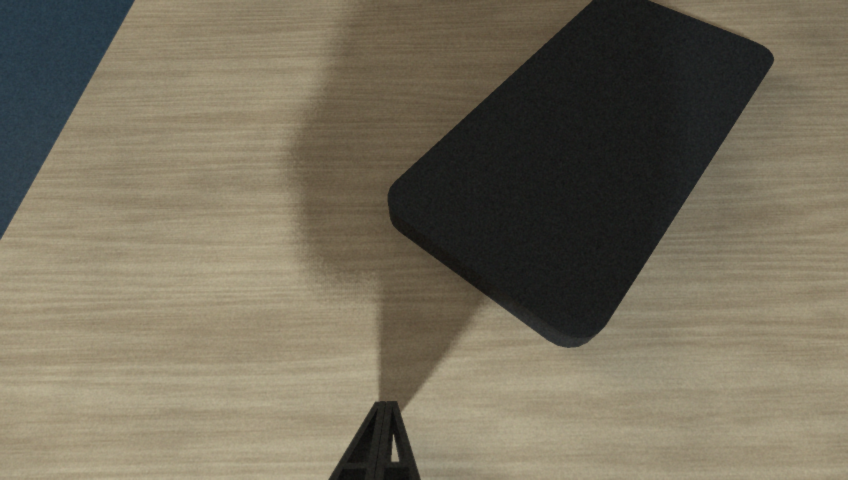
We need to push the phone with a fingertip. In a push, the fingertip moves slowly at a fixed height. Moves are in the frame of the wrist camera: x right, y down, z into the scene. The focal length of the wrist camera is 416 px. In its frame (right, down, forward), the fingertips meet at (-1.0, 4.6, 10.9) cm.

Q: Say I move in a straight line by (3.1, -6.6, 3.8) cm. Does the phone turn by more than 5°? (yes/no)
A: yes
